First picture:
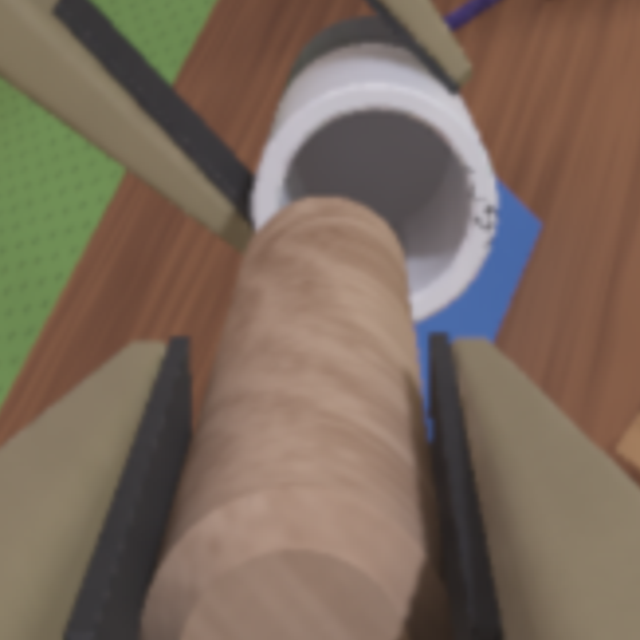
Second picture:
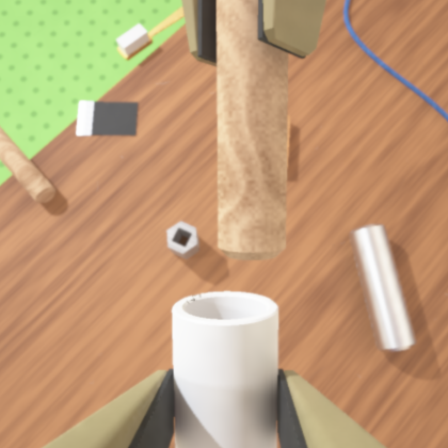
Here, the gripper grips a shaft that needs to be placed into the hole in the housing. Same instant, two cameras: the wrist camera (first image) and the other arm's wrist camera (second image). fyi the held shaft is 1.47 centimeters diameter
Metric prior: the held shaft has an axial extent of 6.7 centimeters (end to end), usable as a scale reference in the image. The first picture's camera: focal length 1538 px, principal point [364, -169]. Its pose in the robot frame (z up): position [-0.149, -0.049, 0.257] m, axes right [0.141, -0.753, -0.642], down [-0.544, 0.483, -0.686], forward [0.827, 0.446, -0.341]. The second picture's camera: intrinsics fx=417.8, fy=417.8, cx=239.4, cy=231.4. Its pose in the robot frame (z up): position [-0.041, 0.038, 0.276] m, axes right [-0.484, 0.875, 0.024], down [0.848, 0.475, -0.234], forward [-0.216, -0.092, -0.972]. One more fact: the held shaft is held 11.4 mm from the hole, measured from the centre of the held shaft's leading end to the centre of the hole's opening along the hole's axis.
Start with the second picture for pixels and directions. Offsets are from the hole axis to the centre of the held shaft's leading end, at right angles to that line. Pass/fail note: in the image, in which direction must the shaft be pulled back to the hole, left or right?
Left
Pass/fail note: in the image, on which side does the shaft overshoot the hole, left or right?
Right
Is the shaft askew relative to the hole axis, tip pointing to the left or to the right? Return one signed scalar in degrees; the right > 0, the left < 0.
0
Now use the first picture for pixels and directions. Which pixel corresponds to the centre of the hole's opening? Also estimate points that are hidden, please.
[375, 207]
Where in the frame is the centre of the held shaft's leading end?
[324, 275]
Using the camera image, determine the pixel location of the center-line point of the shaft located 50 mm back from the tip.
[306, 513]
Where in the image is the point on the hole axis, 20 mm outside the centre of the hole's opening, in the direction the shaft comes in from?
[378, 260]
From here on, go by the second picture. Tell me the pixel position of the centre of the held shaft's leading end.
[251, 255]
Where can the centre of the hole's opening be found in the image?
[225, 305]
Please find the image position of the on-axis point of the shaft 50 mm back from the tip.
[252, 14]
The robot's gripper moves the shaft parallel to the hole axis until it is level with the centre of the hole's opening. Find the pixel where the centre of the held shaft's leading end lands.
[251, 306]
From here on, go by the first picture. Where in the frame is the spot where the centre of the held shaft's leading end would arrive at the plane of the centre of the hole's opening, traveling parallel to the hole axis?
[326, 243]
